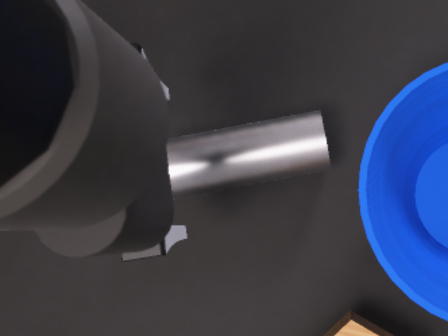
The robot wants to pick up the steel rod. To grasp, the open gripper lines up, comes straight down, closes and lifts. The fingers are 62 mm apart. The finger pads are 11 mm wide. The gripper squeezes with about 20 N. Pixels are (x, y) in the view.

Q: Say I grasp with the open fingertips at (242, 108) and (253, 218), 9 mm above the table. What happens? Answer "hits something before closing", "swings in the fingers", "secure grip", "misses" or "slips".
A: secure grip
